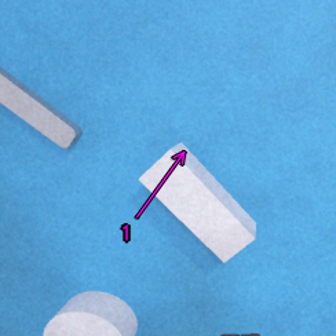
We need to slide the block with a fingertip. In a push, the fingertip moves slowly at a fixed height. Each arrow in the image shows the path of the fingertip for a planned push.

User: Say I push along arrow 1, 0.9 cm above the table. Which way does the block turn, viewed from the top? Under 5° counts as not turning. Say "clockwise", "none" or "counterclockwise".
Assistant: clockwise
